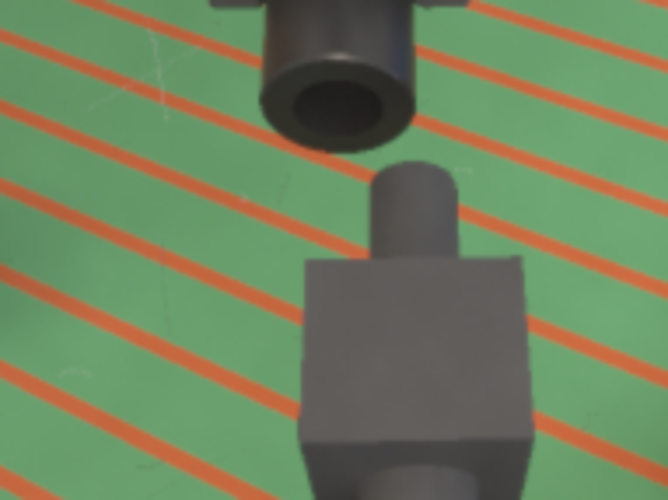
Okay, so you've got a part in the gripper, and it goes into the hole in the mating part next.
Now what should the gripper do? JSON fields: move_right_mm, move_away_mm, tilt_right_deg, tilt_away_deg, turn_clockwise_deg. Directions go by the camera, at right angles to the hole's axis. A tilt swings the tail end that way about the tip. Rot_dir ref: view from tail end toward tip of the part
{"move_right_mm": -8.7, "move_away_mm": -4.3, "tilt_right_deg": 0, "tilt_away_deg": 0, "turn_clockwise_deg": 0}
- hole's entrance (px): (338, 109)
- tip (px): (413, 185)
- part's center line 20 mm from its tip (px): (415, 337)
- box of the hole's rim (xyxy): [292, 80, 383, 137]
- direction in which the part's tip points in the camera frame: [-0.04, -0.88, 0.47]
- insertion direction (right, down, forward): [-0.04, -0.88, 0.47]
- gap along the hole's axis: 7.6 mm
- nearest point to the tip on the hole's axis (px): (337, 163)
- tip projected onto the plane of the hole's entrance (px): (412, 133)
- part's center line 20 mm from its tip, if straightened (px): (415, 337)
